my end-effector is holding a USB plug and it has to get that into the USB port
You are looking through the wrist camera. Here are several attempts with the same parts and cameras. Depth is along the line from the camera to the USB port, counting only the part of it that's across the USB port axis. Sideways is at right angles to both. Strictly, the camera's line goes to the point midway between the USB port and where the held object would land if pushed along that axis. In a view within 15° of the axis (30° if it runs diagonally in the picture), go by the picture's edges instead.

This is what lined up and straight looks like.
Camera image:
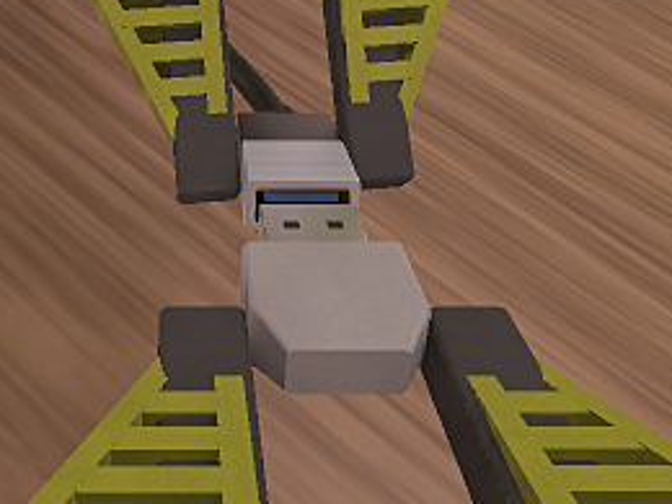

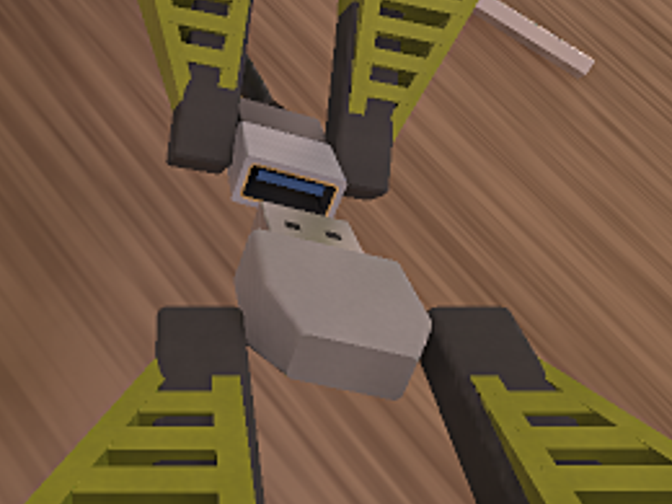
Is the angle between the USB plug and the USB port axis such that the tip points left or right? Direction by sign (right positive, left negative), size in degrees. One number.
-2

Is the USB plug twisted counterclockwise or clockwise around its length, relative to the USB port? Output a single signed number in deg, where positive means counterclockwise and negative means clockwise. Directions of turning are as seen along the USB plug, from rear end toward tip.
1

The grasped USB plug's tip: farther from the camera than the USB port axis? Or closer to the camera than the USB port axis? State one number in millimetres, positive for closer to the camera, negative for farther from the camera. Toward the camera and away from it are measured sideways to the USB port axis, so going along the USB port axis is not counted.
0.0

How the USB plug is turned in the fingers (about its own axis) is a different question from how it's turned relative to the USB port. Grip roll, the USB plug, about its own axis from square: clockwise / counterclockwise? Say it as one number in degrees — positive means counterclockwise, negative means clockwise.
-15
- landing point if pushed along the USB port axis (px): (289, 191)
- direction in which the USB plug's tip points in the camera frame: [-0.05, -0.39, 0.92]

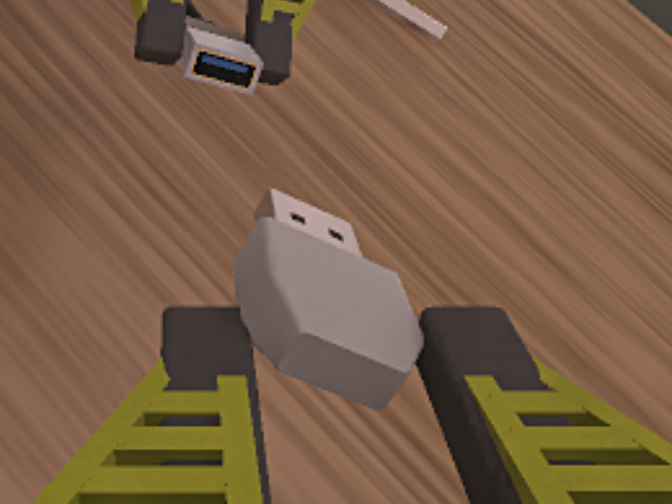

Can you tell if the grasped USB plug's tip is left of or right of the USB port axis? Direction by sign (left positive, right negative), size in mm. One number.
1.8

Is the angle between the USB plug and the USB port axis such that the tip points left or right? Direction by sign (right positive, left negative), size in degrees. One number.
8

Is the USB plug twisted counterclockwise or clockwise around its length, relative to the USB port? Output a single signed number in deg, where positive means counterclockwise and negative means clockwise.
-8

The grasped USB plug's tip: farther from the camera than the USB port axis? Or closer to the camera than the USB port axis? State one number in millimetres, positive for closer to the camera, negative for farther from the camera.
3.0

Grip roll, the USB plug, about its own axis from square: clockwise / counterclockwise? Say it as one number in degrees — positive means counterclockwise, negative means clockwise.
-26
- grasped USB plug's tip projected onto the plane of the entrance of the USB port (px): (209, 62)
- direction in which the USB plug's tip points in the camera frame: [-0.01, -0.43, 0.90]

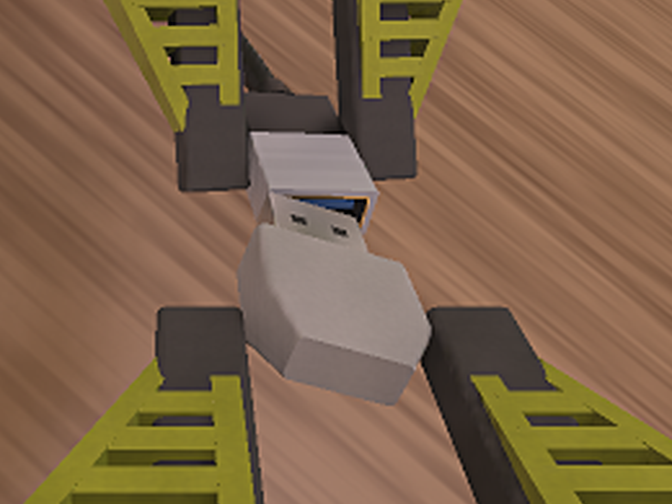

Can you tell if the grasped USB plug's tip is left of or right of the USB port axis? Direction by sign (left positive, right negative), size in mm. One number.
1.8

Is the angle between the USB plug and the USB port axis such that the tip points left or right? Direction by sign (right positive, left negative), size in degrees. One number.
3

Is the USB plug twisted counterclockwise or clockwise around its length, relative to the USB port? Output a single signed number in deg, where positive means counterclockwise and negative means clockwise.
-12

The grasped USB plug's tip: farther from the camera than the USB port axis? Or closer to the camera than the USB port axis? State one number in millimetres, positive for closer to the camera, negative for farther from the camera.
1.1

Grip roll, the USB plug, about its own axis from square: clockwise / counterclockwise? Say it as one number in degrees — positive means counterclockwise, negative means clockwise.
-18
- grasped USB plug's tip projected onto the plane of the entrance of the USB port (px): (303, 211)
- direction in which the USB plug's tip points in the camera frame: [-0.01, -0.43, 0.90]

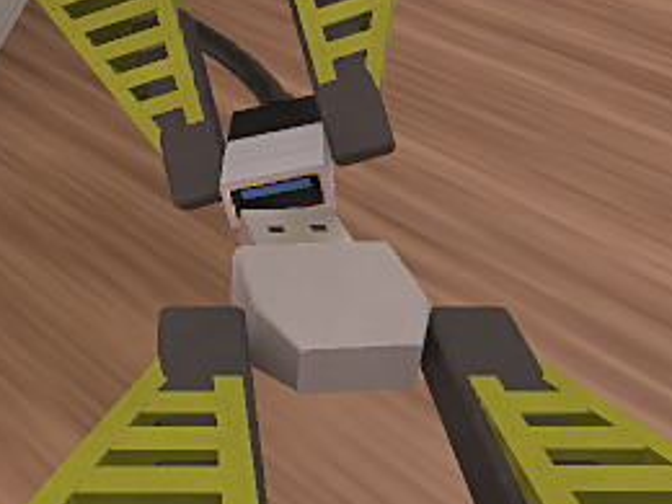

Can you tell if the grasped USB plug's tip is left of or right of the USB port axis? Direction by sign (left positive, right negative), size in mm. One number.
-1.2

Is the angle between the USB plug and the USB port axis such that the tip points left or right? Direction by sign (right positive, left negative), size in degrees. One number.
-14

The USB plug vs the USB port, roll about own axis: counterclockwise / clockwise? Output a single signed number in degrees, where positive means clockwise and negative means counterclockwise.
19

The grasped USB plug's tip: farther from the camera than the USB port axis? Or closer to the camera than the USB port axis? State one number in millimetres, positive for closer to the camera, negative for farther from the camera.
0.9

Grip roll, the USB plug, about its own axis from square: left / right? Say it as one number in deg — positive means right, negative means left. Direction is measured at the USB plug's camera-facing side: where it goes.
2
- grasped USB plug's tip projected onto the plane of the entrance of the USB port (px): (285, 191)
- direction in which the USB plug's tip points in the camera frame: [-0.14, -0.40, 0.90]

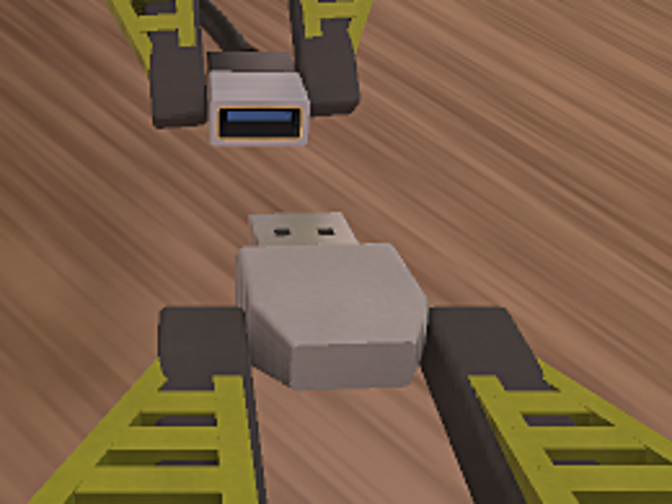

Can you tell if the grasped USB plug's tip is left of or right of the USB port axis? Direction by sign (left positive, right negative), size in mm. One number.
-1.4

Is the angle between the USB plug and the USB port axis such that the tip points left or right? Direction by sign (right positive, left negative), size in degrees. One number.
-4

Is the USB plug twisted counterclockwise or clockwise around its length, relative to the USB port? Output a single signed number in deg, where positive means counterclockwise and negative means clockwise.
0

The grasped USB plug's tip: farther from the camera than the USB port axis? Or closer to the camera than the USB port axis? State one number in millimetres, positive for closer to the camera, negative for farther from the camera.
-5.5

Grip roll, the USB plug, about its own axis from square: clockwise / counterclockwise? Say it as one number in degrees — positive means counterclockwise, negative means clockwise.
0
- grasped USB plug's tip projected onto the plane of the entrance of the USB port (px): (276, 153)
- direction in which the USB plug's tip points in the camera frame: [-0.07, -0.37, 0.93]

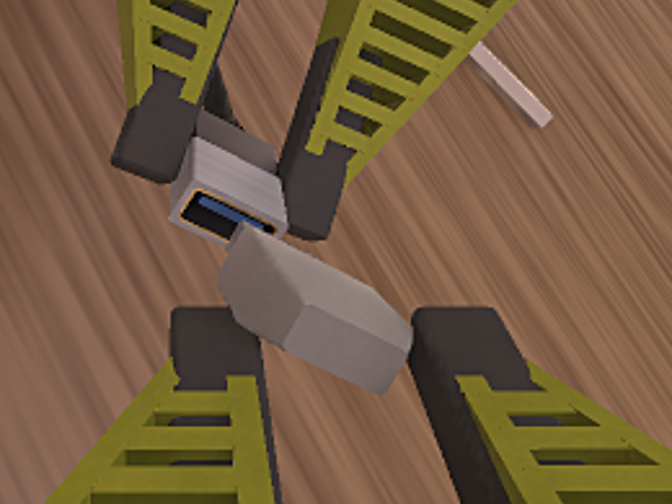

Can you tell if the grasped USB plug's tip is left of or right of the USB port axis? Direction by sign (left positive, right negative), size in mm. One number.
-5.3

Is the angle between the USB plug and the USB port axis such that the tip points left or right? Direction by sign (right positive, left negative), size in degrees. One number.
-10

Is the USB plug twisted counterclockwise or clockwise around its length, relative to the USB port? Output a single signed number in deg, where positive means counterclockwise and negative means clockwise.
-1

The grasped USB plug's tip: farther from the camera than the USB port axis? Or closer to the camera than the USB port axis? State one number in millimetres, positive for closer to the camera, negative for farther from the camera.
-2.3

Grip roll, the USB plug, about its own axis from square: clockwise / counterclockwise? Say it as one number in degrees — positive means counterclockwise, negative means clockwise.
-29
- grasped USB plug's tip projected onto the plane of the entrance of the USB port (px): (268, 233)
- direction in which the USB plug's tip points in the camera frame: [-0.14, -0.21, 0.97]

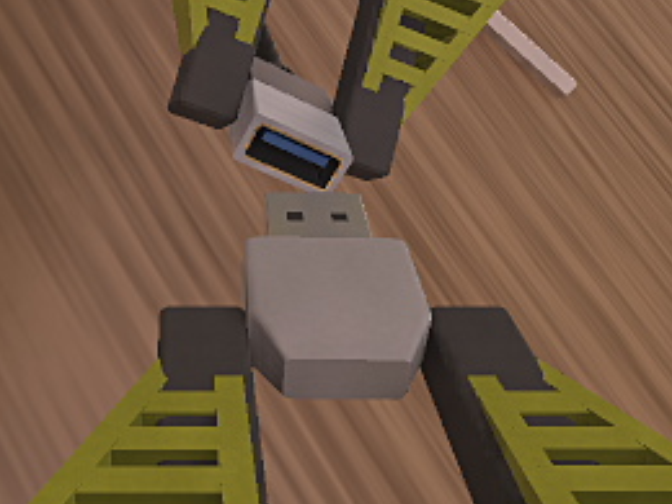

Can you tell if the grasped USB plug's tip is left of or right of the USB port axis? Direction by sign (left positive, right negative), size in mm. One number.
-0.6

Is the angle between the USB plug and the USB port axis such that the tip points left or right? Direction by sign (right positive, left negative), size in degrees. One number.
2

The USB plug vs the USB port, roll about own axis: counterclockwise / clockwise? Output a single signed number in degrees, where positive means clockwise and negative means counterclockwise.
-25

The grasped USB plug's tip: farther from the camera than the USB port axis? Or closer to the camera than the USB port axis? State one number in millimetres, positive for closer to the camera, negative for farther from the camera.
-3.2

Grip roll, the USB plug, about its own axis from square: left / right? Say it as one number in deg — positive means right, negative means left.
0
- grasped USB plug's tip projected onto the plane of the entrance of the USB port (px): (302, 176)
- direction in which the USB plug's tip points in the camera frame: [0.01, -0.51, 0.86]
